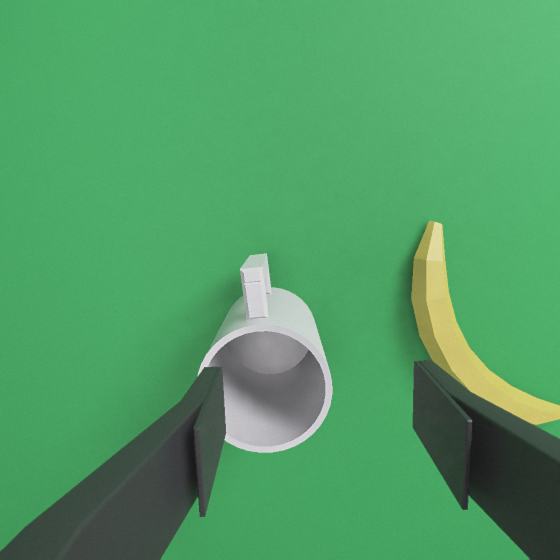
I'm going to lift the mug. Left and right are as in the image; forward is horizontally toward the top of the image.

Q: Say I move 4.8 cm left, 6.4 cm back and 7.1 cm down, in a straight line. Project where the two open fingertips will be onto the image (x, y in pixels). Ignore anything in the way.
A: (153, 453) and (270, 449)

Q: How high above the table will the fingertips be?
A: 10.9 cm

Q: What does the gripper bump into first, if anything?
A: Nothing

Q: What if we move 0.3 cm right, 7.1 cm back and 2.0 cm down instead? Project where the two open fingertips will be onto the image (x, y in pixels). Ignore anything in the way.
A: (243, 542) and (395, 538)

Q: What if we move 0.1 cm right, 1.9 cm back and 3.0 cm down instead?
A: (237, 409) and (388, 404)

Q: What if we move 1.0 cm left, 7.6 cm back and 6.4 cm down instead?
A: (226, 484) and (346, 480)

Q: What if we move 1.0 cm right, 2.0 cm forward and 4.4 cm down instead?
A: (261, 308) and (406, 303)

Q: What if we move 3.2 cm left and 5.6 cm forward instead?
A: (114, 225) and (316, 218)

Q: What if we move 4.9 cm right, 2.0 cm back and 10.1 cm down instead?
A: (334, 352) and (440, 348)

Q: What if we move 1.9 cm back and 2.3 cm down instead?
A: (233, 420) and (391, 415)

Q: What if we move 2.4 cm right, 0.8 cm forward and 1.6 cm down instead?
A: (298, 359) and (468, 354)
